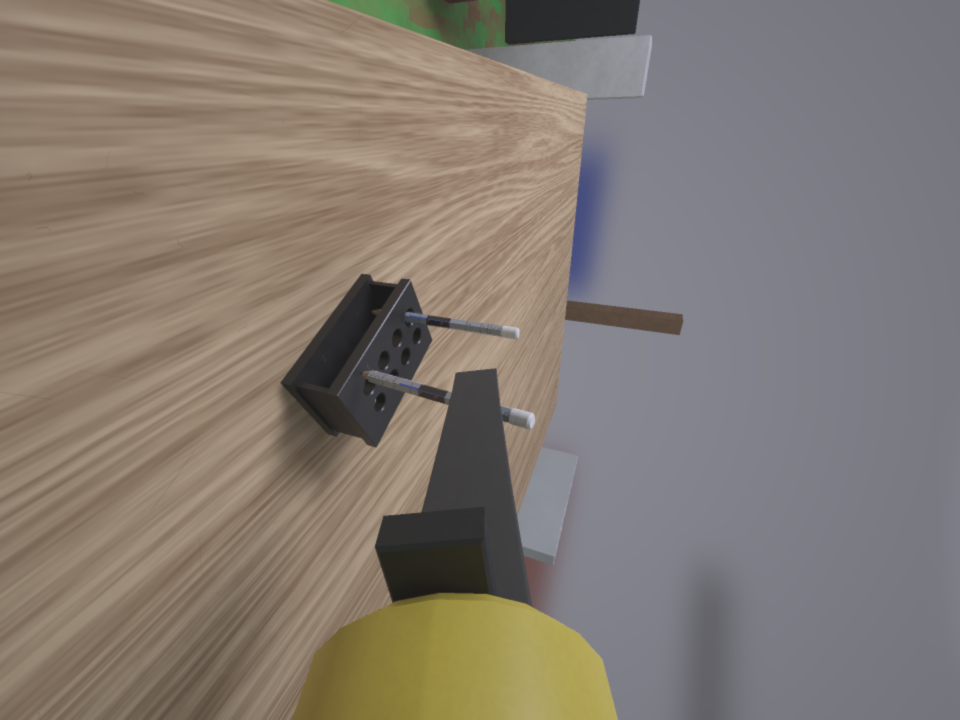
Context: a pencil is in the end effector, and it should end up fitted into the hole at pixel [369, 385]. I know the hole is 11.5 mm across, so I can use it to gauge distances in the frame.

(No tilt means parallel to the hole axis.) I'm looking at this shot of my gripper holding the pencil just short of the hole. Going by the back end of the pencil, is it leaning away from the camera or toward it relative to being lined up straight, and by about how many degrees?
Toward the camera, 12°

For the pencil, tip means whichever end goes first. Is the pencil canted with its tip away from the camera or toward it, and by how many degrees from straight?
Tip away from the camera, 12°

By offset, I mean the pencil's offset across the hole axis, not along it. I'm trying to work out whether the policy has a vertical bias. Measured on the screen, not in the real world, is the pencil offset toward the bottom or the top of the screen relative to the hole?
Top

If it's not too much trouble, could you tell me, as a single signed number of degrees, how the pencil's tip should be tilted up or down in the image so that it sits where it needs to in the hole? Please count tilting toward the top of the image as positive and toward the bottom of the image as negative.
-3°

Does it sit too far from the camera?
No.

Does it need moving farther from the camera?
Yes.
